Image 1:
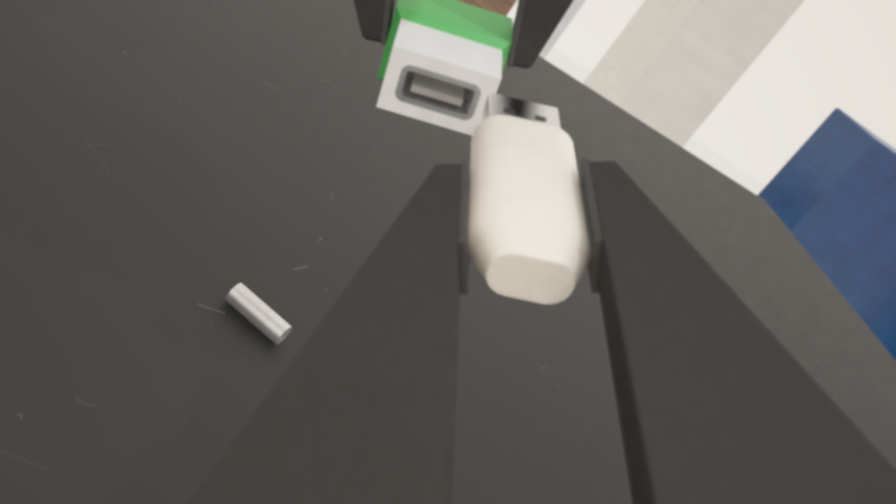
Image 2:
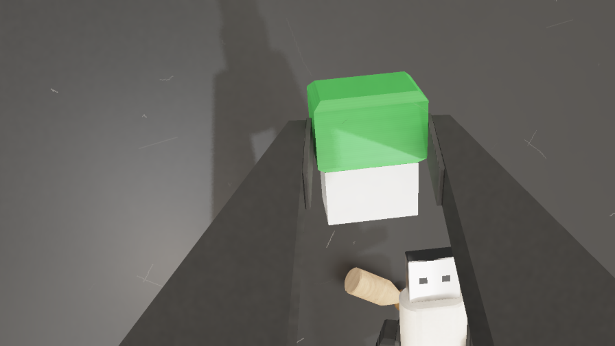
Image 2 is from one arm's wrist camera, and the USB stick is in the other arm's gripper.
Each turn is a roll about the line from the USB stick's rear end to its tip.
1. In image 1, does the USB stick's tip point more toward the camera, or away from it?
Away
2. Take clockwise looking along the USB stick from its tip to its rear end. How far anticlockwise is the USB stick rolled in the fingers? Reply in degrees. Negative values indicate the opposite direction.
16
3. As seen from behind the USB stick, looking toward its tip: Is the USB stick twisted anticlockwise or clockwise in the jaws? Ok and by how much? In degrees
16 deg clockwise
